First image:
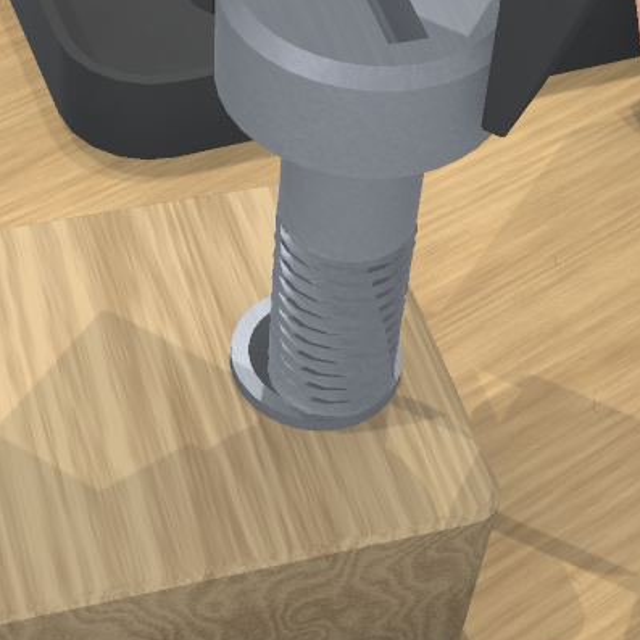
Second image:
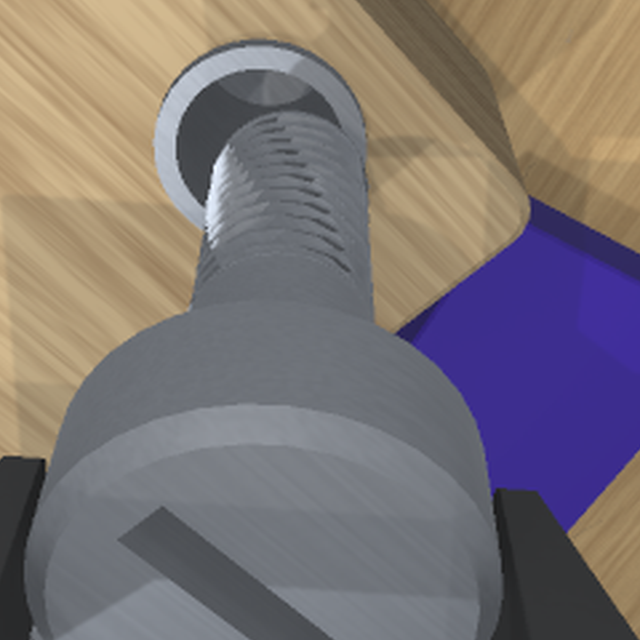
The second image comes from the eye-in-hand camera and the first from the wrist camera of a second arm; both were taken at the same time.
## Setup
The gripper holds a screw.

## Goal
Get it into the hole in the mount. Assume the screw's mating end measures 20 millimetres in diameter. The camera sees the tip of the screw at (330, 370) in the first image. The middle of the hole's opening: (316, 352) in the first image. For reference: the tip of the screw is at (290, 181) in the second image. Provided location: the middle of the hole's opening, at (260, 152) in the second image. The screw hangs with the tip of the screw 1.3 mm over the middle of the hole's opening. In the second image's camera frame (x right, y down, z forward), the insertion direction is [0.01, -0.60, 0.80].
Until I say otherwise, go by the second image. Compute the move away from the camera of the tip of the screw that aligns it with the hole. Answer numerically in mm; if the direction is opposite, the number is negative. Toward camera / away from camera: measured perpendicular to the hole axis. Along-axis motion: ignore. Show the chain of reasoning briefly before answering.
The second image: leading end at (290, 181), hole at (260, 152)
The first image: leading end at (330, 370), hole at (316, 352)
Let g be the gap along the axis, d the offset away from the second image's camera, and s the offset to the right in the second image
s ≈ 4.0 mm
In the second image it looks 3.3 mm out along the axis: 0.4 g + 0.92 d - 0.03 s = 3.3
In the first image it looks -2.6 mm out along the axis: 0.64 g - 0.71 d - 0.3 s = -2.6
Solving: g = 1.3 mm, d = 3.1 mm
Final answer: -3.1

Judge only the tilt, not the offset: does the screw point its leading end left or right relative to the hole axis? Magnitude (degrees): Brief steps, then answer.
Leading end at (290, 181)
50 mm back along its center line: (275, 411)
If it were straight, that would be at (285, 405)
The difference has a component of 10.0 px left
At about 10.48 px/mm, that's 10.0 / 10.48 = 1.0 mm
Its back end leans asin(1.0 / 50) = 1° that way, so its leading end points right
Final answer: right, 1 degree

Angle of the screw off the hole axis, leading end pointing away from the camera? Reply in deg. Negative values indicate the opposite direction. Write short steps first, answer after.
Leading end at (290, 181)
50 mm back along its center line: (275, 411)
If it were straight, that would be at (285, 405)
The difference has a component of 6.7 px away from the camera
At about 8.61 px/mm, that's 6.7 / 8.61 = 0.8 mm
Its back end leans asin(0.8 / 50) = 1° that way, so its leading end points towards the camera
Final answer: -1
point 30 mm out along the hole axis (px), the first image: (334, 220)
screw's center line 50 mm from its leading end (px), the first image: (355, 136)
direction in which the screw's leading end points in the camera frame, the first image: [-0.05, 0.62, 0.78]
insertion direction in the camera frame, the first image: [-0.07, 0.62, 0.78]
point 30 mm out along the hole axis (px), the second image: (252, 266)
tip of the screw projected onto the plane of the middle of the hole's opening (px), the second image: (290, 176)
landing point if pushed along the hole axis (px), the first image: (329, 376)

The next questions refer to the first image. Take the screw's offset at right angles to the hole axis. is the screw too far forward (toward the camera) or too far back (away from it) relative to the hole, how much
too far forward, 4.4 mm
